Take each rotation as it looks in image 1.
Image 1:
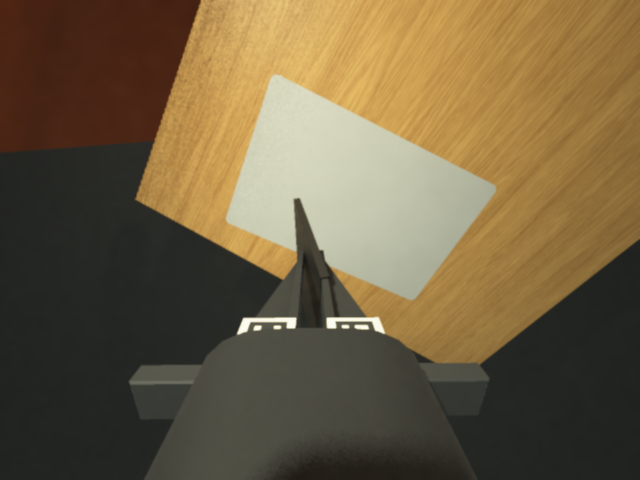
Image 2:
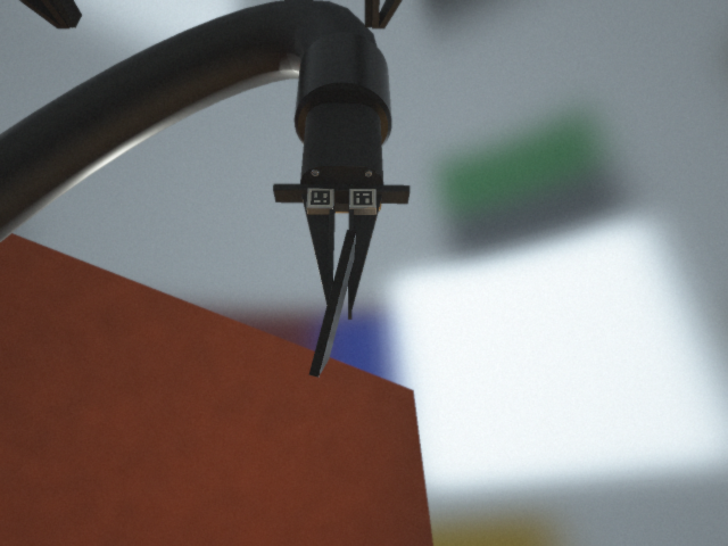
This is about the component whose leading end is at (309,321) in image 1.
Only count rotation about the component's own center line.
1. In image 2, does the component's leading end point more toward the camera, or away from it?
toward
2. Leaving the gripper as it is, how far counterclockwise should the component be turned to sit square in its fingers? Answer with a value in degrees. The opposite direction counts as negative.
-14
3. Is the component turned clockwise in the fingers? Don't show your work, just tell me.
no
